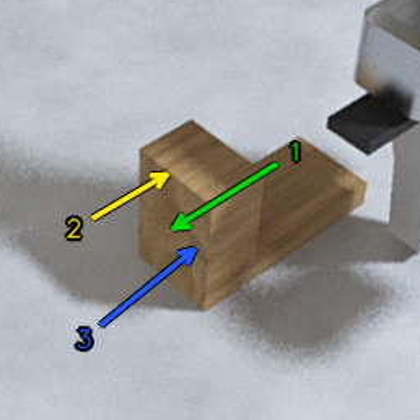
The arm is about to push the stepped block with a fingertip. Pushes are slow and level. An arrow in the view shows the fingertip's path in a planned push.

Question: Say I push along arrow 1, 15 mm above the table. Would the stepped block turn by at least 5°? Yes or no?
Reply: Yes
